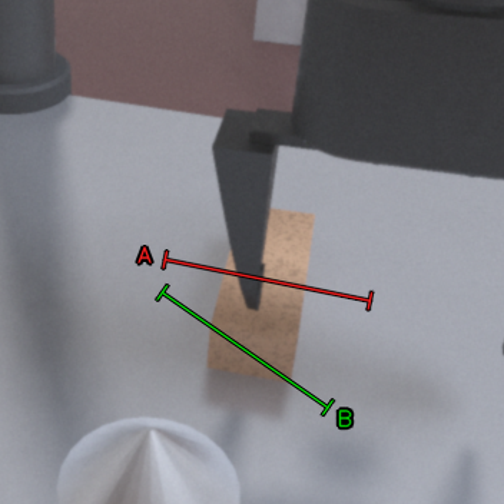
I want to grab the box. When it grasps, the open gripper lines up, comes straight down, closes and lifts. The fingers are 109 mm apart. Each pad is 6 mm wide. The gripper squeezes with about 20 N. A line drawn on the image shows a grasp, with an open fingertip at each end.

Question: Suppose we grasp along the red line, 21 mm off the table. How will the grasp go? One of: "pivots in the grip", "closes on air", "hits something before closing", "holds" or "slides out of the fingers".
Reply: holds
